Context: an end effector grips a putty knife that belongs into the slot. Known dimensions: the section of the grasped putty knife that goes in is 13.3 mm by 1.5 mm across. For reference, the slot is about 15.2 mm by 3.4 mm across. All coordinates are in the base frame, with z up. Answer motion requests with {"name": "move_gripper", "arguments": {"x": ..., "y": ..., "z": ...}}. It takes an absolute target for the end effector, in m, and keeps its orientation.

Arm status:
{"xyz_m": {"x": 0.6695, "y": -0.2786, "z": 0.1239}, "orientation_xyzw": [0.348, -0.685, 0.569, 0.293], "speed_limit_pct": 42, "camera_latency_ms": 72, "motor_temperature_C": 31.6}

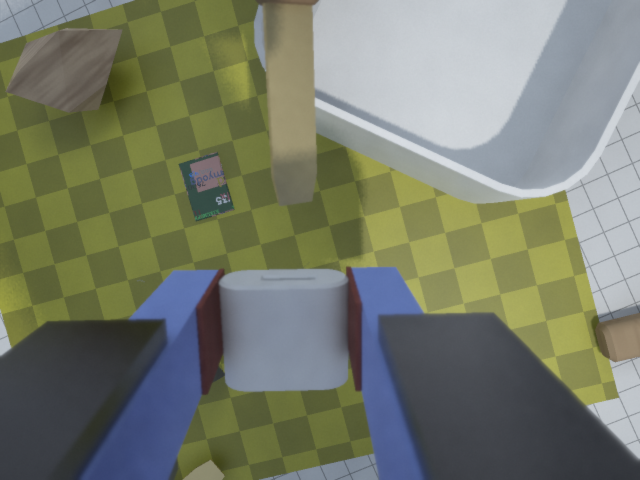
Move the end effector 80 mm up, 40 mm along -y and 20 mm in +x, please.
{"name": "move_gripper", "arguments": {"x": 0.6895, "y": -0.3186, "z": 0.2039}}
